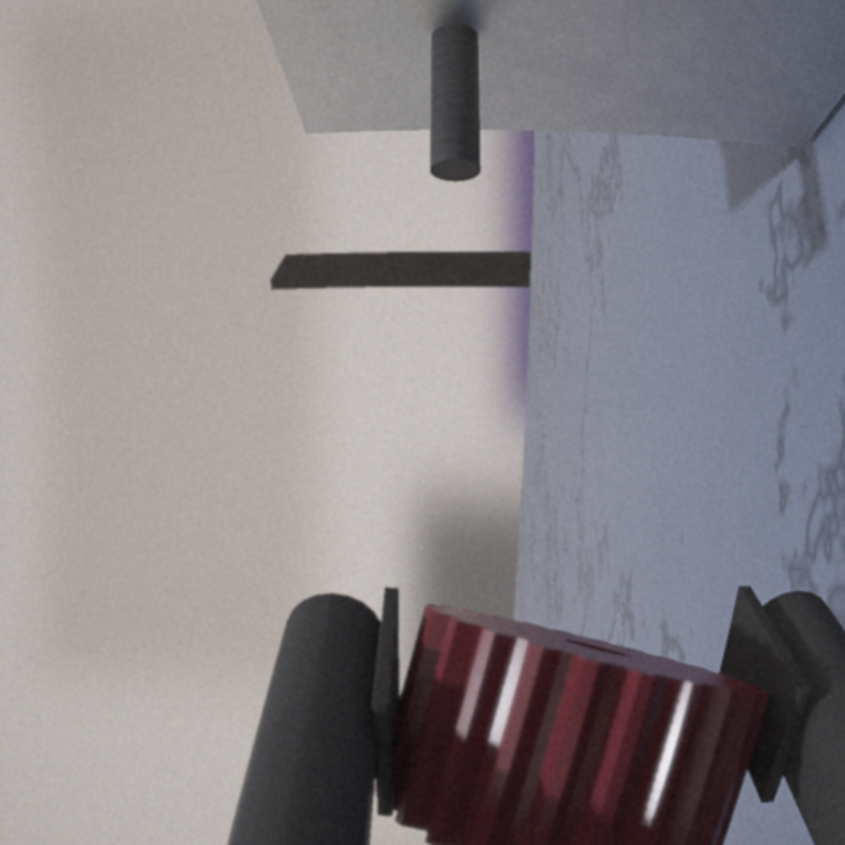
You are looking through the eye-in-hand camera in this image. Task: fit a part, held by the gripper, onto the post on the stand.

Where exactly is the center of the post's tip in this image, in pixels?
(455, 170)
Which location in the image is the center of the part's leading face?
(597, 648)
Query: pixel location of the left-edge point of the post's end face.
(429, 171)
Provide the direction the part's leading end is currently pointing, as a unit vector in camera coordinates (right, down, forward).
[0.26, -0.96, 0.09]
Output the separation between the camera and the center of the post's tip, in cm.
12.6 cm
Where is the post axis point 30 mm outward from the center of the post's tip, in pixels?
(455, 364)
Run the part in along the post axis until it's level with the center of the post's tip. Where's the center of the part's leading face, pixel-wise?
(582, 110)
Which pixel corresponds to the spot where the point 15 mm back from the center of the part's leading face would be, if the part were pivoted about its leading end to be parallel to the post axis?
(593, 774)
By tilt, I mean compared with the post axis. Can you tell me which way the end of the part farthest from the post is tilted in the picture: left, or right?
Left
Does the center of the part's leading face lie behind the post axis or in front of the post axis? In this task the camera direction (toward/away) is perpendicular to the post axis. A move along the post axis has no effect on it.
in front
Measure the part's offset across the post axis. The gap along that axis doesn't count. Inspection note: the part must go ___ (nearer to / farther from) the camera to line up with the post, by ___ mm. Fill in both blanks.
Farther from, 17.1 mm
